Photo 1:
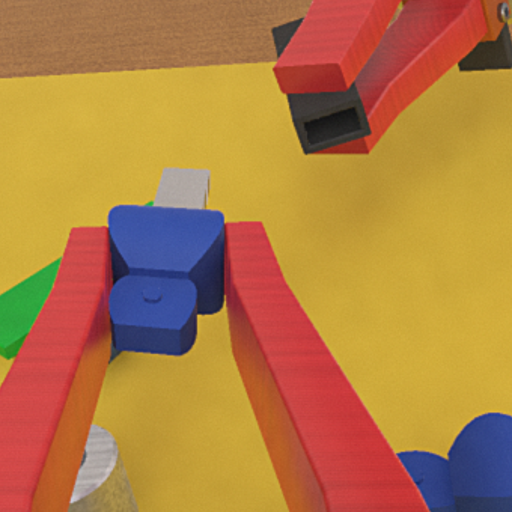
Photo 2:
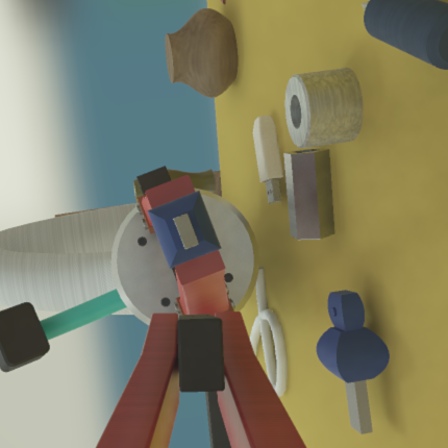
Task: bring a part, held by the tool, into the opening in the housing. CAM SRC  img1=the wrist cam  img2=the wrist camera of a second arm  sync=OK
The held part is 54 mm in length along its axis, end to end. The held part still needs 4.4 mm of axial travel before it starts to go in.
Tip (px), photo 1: (187, 176)
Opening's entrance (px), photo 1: (332, 127)
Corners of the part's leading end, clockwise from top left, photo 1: (165, 167), (208, 169), (209, 186), (165, 183)
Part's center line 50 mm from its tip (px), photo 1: (151, 325)
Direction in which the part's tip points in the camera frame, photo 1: [0.20, -0.51, 0.84]
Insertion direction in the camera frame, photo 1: [0.07, -0.48, 0.87]
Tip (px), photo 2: (186, 231)
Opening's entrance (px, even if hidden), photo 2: (195, 340)
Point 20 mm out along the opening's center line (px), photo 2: (194, 336)
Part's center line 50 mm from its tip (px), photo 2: (183, 228)
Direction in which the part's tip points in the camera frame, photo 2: [0.00, 0.07, -1.00]
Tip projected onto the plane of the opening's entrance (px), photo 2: (186, 229)
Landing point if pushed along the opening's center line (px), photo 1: (187, 167)
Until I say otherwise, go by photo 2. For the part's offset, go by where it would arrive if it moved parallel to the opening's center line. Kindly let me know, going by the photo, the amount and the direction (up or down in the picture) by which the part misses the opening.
Up, 34 mm
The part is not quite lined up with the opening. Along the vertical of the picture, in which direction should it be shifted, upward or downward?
Downward
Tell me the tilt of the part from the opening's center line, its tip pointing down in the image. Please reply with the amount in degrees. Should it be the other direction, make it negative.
8
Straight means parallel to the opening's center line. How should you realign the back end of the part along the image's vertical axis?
Tilt it down
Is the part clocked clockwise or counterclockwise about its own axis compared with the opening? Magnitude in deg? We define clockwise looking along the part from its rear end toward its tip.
Clockwise, 19°
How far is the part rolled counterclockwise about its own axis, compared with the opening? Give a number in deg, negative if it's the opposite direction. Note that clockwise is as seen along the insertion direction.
-19
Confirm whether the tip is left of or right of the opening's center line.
Left
